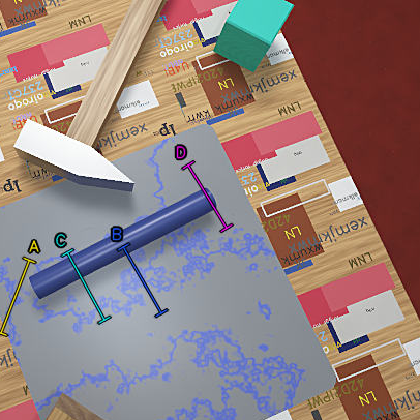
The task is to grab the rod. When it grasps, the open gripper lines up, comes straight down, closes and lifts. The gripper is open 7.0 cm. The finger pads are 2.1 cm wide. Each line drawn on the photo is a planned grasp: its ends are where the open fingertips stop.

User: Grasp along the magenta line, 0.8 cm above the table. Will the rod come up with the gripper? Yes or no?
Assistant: Yes
